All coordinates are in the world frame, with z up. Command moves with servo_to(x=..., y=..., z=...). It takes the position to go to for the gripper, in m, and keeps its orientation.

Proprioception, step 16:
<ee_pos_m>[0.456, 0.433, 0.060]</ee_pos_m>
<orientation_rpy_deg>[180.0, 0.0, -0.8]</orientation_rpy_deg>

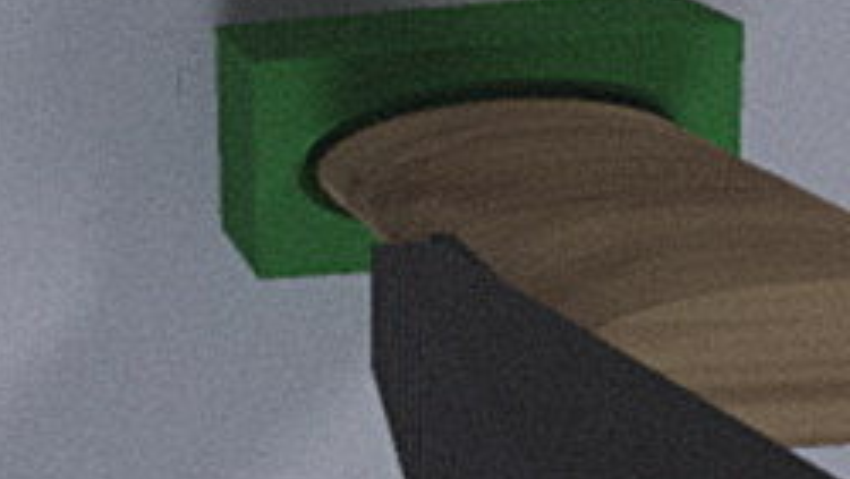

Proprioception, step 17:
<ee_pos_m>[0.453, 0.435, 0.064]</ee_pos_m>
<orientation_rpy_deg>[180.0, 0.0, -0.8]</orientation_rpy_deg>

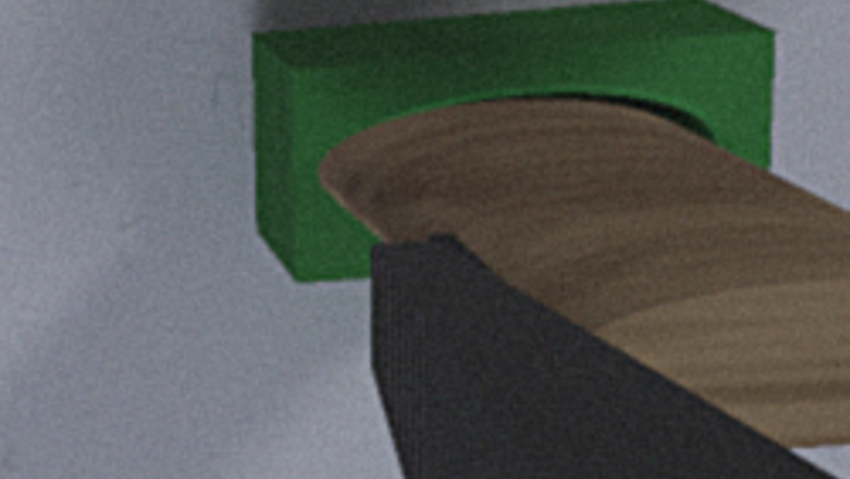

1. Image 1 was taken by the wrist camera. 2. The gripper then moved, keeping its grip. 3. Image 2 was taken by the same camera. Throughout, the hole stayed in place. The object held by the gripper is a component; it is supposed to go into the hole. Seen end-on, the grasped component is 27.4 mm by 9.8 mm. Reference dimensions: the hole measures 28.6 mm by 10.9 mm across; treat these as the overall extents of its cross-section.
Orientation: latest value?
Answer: [180.0, 0.0, -0.8]
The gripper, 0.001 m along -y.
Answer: servo_to(x=0.453, y=0.434, z=0.064)
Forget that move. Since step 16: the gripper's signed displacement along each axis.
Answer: [-0.003, 0.002, 0.004]
